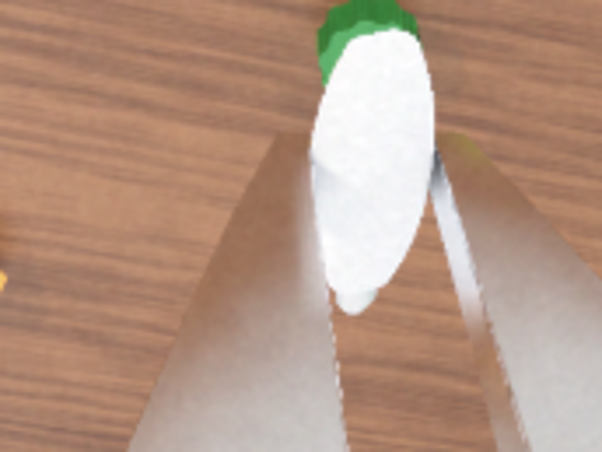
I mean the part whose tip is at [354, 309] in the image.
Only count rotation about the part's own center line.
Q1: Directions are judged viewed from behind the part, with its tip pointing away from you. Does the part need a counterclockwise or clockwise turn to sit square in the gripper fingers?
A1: Clockwise
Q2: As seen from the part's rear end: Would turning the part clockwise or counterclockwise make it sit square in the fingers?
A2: Clockwise
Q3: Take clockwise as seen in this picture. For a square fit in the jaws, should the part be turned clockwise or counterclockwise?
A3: Clockwise
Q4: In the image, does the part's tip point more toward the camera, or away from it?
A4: Away
